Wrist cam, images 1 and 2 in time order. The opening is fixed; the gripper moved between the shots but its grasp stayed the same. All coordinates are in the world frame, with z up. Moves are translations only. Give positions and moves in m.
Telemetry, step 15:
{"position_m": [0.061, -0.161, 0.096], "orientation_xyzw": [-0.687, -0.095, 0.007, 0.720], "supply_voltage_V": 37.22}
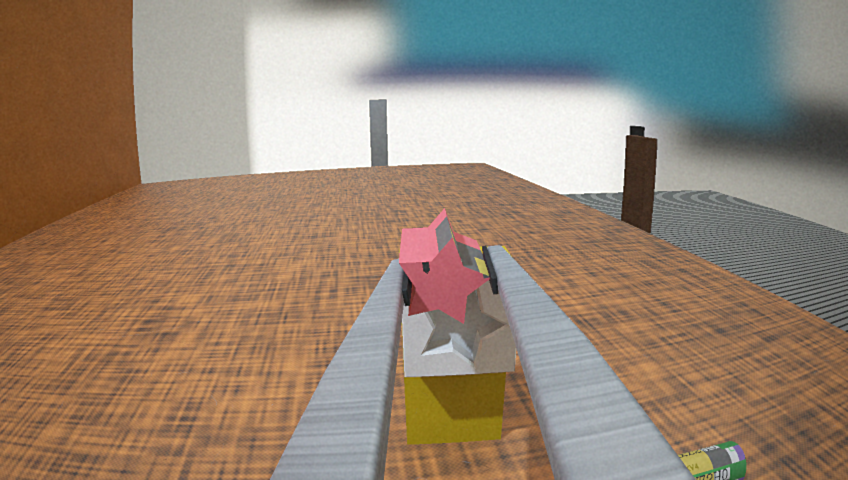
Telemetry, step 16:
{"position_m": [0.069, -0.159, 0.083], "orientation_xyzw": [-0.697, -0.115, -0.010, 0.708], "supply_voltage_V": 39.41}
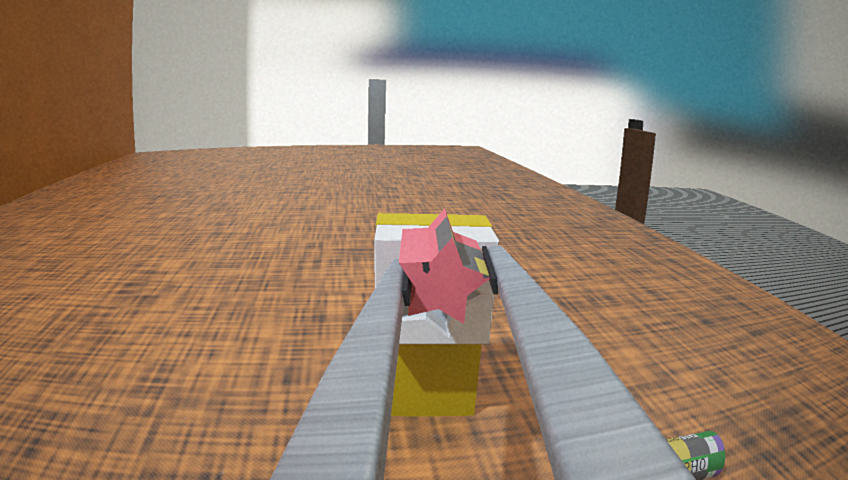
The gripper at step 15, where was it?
[0.061, -0.161, 0.096]
